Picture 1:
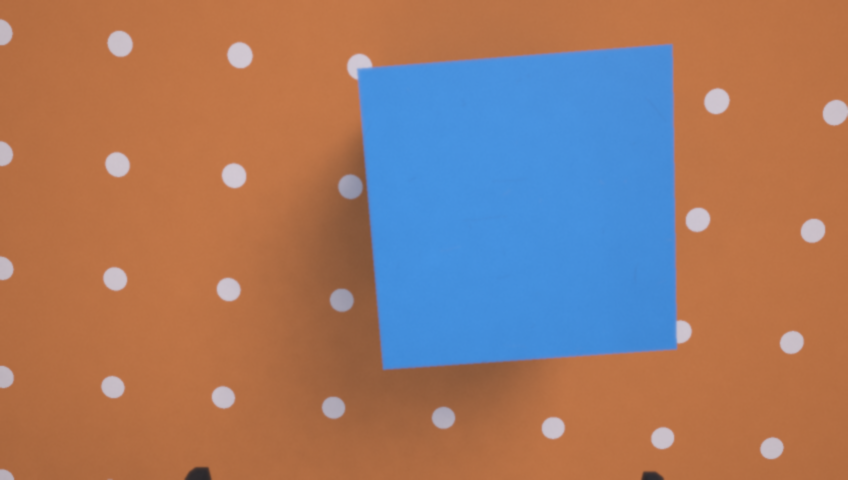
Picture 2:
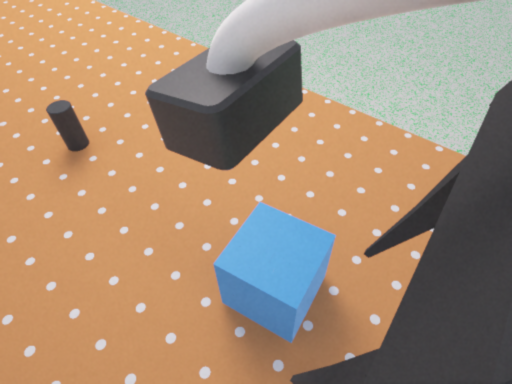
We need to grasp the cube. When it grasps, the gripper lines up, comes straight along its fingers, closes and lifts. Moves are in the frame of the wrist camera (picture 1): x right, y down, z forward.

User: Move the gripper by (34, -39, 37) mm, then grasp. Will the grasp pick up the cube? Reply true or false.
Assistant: false

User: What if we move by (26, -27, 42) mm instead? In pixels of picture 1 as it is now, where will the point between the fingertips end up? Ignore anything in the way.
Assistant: (527, 297)

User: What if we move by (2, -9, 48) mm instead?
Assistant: (433, 362)

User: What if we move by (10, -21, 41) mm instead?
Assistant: (463, 322)

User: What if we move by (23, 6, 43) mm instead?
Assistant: (515, 427)

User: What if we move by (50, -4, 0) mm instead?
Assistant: (709, 452)

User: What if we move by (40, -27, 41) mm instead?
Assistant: (583, 298)
